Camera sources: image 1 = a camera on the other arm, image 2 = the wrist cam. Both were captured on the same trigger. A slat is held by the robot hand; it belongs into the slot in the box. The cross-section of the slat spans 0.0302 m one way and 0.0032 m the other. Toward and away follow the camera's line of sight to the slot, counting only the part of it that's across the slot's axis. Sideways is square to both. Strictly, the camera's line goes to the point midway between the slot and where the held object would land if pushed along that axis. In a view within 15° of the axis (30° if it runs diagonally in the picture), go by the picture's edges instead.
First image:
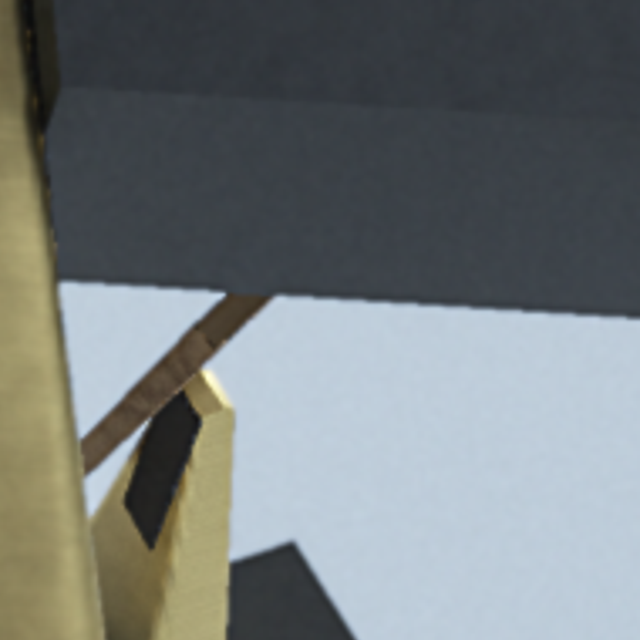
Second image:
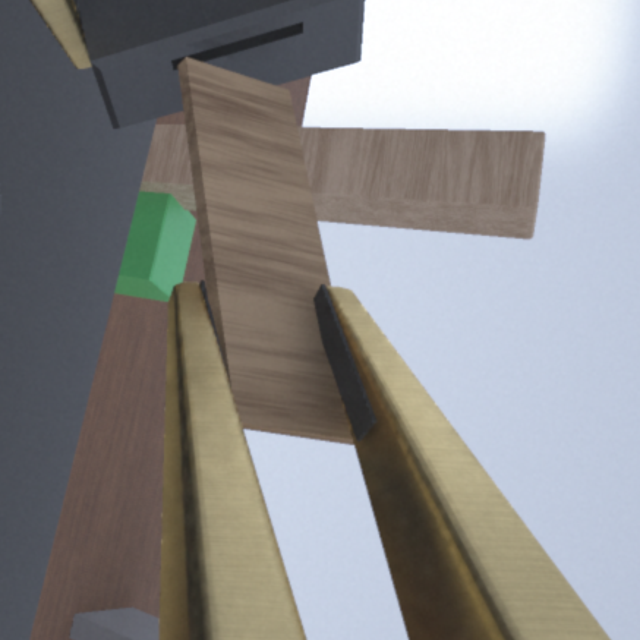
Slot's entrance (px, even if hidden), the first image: (350,235)
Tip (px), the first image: (300,248)
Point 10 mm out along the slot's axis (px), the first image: (320,282)
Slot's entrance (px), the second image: (236,47)
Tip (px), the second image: (234,77)
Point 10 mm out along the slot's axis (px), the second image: (246,76)
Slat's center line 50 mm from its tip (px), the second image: (266,264)
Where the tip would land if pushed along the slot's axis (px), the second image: (227,56)
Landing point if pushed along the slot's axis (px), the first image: (321,212)
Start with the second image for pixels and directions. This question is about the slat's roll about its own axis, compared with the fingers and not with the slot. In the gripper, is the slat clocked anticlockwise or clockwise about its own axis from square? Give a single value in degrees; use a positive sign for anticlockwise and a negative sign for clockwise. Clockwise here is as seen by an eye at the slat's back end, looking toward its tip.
-22
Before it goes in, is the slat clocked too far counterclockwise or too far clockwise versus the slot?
clockwise
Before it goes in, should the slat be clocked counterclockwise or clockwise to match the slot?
counterclockwise
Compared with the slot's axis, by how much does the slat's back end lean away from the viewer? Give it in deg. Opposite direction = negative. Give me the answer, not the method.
+3
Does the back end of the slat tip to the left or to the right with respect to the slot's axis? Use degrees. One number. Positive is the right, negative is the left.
-7
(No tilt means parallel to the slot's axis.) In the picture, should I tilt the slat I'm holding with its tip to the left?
Yes
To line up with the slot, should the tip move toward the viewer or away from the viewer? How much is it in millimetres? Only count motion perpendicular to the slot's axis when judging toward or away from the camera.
Toward, 1.9 mm
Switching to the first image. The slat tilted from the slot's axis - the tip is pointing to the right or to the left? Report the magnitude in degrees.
Right, 7°
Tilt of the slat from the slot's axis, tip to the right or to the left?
Right
